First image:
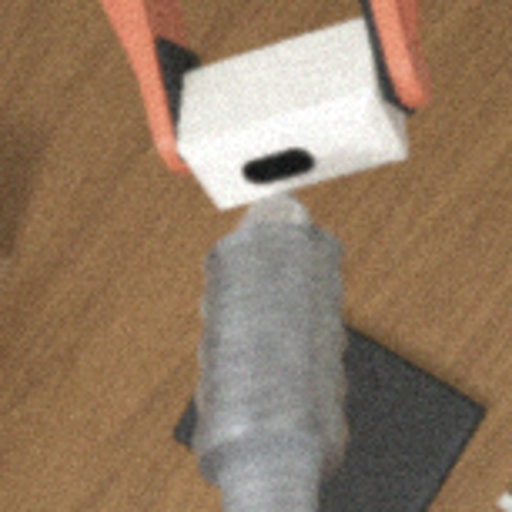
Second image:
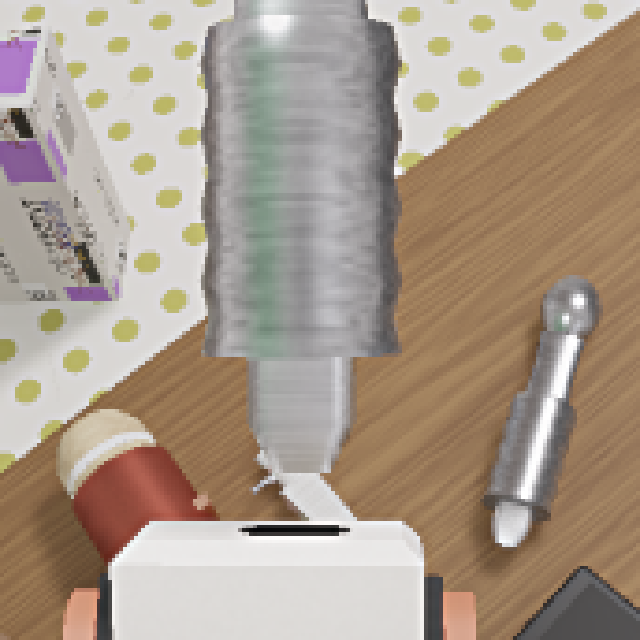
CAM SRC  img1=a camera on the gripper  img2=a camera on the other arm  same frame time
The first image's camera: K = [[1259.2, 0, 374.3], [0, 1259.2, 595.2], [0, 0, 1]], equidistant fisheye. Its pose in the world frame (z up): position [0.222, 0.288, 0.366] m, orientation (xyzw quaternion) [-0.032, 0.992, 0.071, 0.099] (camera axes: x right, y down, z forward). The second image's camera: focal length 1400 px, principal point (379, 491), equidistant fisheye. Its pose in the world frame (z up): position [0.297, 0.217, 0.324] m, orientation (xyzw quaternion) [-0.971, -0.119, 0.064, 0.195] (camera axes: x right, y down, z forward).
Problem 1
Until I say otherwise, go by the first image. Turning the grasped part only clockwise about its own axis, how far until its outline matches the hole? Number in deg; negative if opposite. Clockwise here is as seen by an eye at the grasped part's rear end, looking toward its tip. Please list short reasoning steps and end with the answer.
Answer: Across its tip, its midline runs from (255, 206) to (293, 195)
Matched to the hole, that would run from (255, 206) to (293, 195)
So it's rolled about 0°
So: 0
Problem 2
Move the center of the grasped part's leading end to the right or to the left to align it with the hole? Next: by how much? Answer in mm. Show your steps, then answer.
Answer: Tip at (274, 200), hole at (277, 166)
Gap along the axis ≈ 5.3 mm
Pushed straight in, it lands at (275, 171)
Its miss has a component of 2.5 px to the left
Scale that way ≈ 7.7 px/mm
Offset = 2.5 / 7.7 = 0.3 mm
So: right, 0.3 mm
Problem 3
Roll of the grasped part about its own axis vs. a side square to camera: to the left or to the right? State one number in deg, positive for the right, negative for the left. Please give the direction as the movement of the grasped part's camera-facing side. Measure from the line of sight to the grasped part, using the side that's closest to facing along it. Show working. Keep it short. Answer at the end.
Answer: Across its tip, its midline runs from (255, 206) to (293, 195)
Square to the camera, that would run from (253, 200) to (295, 201)
So it's rolled about 25° to the left
So: -25
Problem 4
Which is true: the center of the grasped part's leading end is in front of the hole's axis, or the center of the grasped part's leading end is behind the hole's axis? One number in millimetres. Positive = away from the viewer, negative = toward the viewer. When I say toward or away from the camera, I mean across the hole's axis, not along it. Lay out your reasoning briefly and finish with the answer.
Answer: The first image: tip at (274, 200), hole at (277, 166)
The second image: tip at (302, 470), hole at (294, 530)
Let g be the gap along the axis, d the offset away from the first image's camera, and s the offset to the right in the first image
s ≈ -0.3 mm
In the first image it looks 4.4 mm out along the axis: 0.71 g + 0.7 d = 4.4
In the second image it looks 5.3 mm out along the axis: 0.98 g + 0.16 d + 0.08 s = 5.3
Solving: g = 5.3 mm, d = 0.9 mm
So: 0.9
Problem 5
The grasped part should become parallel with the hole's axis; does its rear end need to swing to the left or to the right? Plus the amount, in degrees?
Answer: 0 deg
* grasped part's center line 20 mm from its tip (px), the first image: (271, 323)
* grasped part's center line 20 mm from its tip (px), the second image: (300, 246)
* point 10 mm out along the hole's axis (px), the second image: (293, 418)
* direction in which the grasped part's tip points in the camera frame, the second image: [0.00, 0.99, 0.15]
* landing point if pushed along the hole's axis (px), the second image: (302, 528)
